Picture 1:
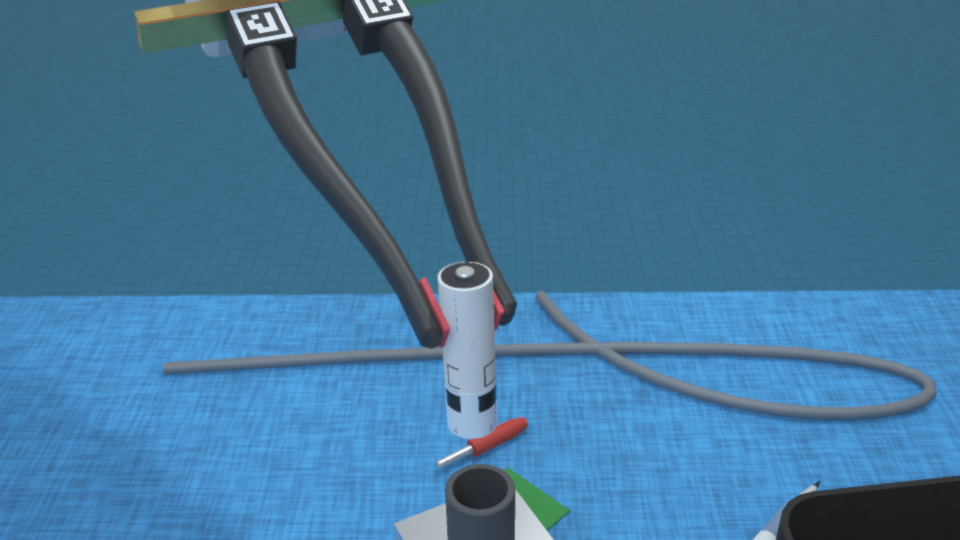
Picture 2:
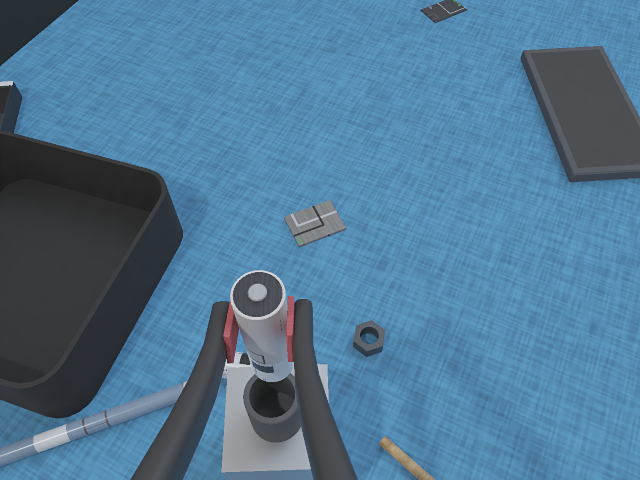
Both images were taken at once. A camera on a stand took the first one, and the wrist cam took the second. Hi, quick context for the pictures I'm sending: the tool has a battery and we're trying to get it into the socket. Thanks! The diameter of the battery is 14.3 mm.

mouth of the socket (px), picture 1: x=480, y=488
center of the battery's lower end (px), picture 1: x=472, y=423
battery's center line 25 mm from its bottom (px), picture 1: x=469, y=352
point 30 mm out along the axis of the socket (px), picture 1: x=478, y=414
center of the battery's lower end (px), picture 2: x=273, y=361
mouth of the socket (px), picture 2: x=272, y=394
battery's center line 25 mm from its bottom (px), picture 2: x=266, y=331
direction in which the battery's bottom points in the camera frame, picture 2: [0.01, 0.52, 0.85]
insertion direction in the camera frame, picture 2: [0.01, 0.56, 0.83]
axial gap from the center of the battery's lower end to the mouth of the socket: 29 mm
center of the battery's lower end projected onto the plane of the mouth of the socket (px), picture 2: x=279, y=390
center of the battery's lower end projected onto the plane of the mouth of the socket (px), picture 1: x=474, y=494

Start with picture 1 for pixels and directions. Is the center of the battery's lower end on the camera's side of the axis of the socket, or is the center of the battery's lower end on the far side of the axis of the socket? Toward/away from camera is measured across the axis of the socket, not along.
camera's side

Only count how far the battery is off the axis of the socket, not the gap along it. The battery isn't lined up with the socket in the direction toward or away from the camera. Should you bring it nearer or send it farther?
Farther

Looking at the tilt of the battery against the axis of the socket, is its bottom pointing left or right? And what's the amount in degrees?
1° right

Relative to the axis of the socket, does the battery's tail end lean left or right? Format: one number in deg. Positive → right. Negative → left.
-1

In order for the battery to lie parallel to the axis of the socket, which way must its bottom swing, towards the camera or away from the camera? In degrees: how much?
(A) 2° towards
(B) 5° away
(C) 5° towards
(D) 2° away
D

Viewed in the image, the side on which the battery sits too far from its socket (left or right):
Left

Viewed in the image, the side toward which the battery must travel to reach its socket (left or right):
Right
